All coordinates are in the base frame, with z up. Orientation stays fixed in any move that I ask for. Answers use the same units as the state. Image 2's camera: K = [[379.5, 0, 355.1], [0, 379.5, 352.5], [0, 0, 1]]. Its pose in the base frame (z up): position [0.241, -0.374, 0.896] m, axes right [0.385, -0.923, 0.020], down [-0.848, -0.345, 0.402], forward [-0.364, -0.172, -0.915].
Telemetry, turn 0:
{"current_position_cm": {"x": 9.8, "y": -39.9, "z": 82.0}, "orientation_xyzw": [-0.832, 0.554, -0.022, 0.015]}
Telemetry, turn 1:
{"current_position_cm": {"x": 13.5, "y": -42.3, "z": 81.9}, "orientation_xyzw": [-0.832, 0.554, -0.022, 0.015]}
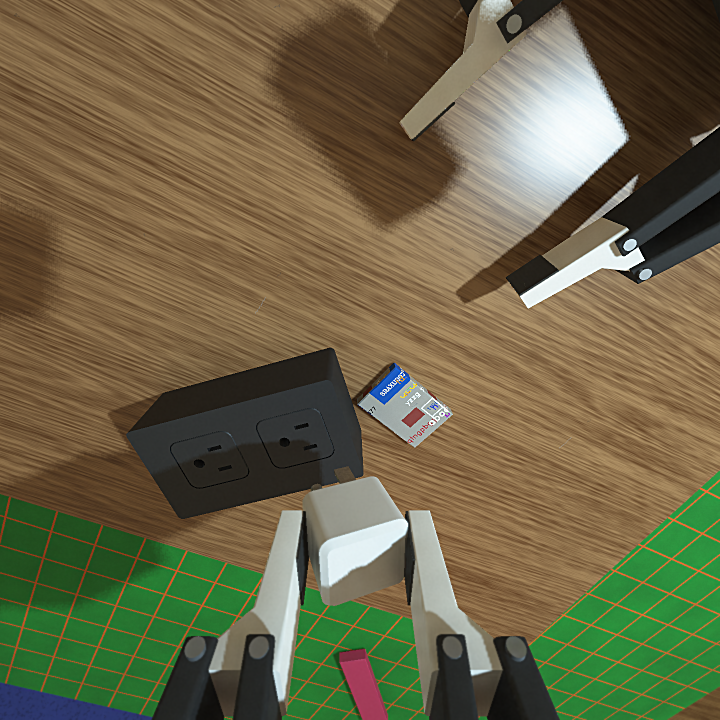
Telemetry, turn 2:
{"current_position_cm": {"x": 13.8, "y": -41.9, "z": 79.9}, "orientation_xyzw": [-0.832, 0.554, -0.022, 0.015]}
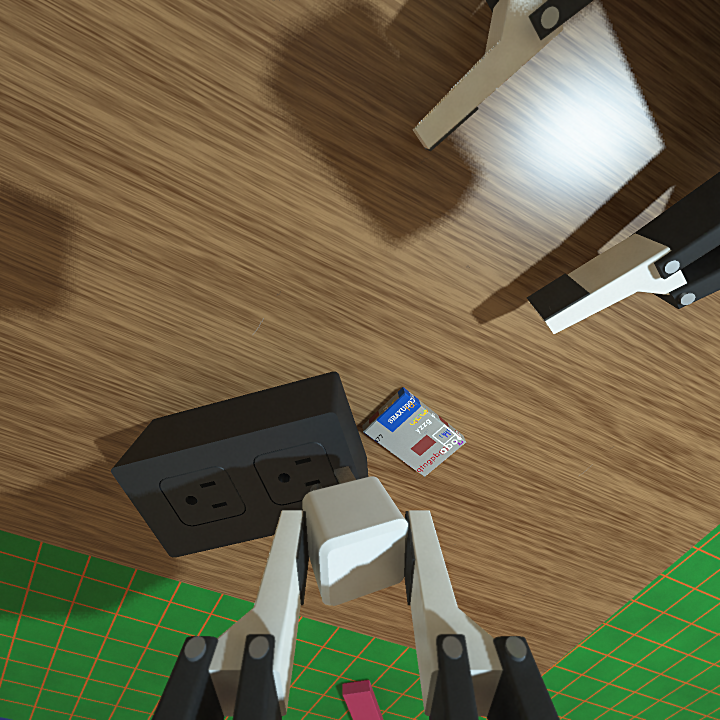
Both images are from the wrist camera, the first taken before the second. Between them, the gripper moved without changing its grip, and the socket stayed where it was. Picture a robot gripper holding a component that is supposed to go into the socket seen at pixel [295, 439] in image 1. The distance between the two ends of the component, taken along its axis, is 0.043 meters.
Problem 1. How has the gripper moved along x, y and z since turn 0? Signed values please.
{"x": 4.0, "y": -2.0, "z": -2.1}
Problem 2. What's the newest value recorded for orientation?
[-0.832, 0.554, -0.022, 0.015]
